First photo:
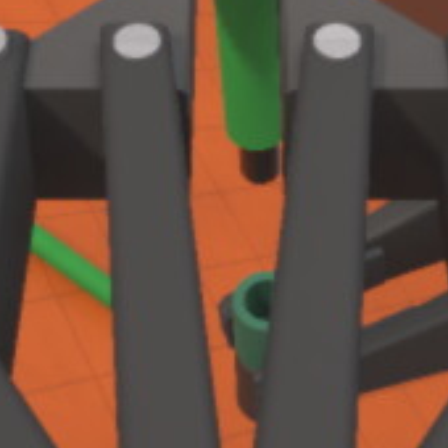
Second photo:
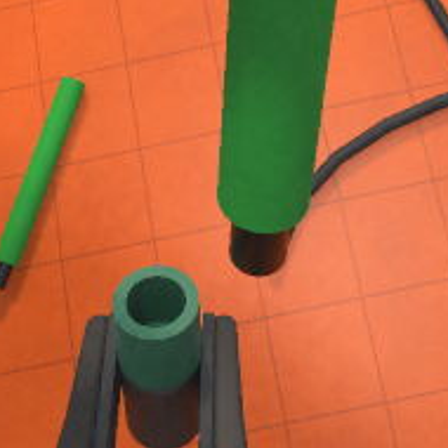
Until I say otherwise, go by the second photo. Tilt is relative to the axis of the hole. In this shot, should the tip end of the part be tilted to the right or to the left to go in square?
It should be tilted to the right.

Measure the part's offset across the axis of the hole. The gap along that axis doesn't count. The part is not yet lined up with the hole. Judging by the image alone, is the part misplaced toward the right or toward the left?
Toward the right

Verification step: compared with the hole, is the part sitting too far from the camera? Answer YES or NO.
NO

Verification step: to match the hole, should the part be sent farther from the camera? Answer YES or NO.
YES

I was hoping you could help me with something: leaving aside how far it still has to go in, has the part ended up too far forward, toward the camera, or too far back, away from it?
forward
